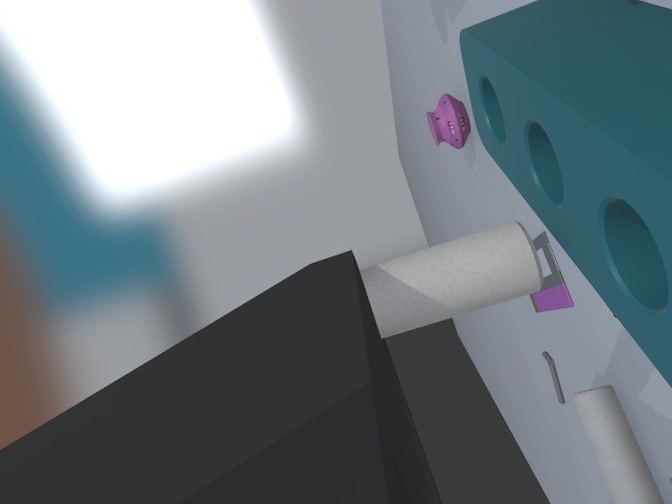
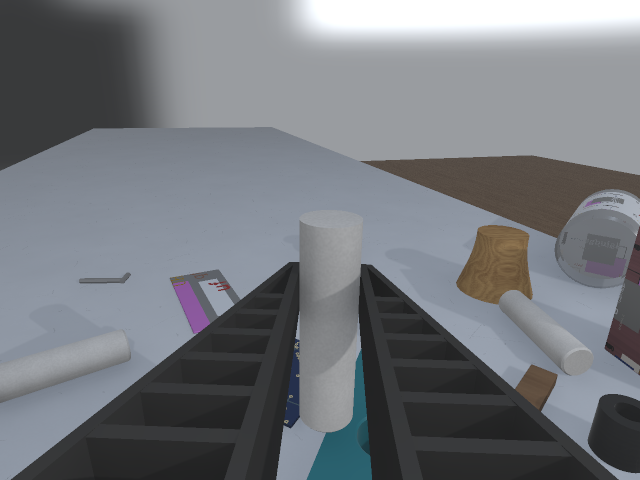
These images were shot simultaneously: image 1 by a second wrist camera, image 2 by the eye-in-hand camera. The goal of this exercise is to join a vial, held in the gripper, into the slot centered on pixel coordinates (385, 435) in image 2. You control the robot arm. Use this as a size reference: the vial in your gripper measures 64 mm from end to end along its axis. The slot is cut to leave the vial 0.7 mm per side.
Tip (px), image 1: [529, 254]
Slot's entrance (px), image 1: [542, 164]
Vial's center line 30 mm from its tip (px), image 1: [400, 295]
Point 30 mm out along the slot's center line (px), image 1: [403, 211]
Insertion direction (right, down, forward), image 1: [0.94, -0.31, -0.14]
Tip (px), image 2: [326, 414]
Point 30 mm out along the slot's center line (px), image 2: [392, 354]
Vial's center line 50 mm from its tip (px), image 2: [329, 267]
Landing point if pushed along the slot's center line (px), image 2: [325, 430]
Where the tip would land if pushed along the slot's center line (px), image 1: [559, 245]
